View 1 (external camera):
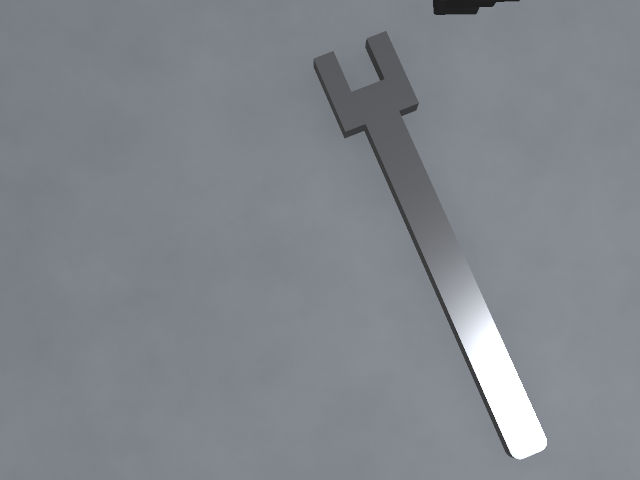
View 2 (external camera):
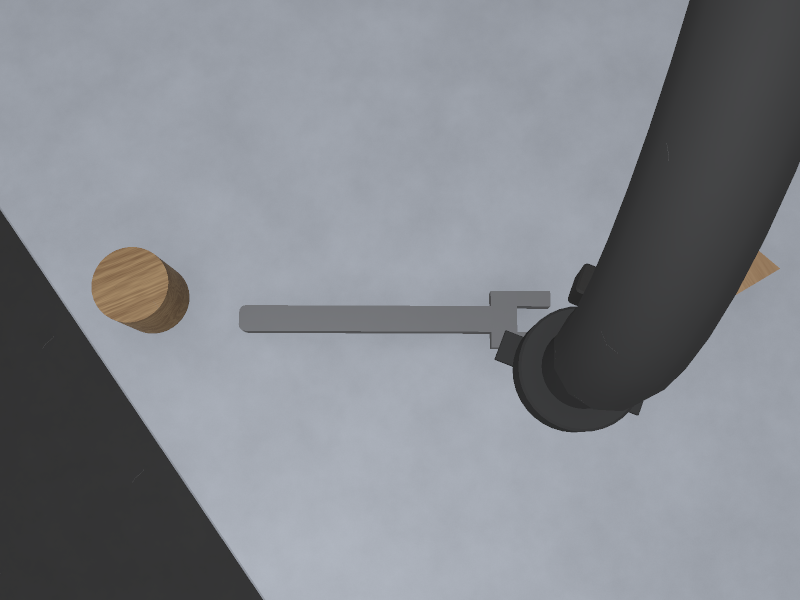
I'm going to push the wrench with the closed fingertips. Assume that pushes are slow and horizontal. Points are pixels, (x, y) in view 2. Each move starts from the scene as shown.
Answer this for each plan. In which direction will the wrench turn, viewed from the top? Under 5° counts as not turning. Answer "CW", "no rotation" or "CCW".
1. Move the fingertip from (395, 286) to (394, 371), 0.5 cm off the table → CCW
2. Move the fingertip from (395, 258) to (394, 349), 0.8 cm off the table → CCW
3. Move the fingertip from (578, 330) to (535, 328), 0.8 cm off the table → no rotation
